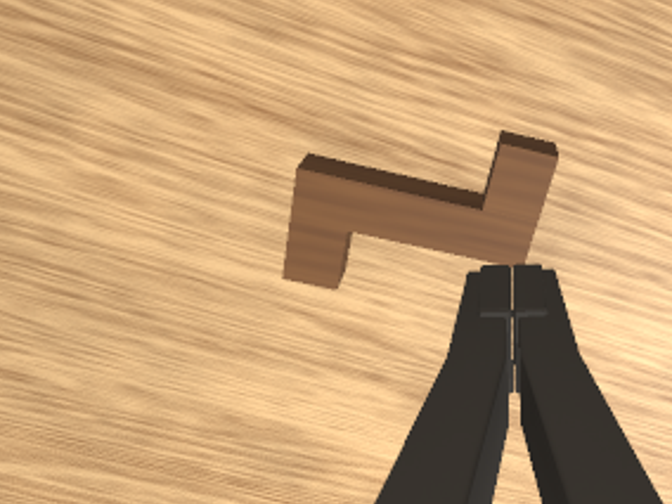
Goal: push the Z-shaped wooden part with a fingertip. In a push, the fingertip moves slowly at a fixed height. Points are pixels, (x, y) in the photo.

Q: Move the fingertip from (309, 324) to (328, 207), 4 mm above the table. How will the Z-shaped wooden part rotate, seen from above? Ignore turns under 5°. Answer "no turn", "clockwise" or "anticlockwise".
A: clockwise
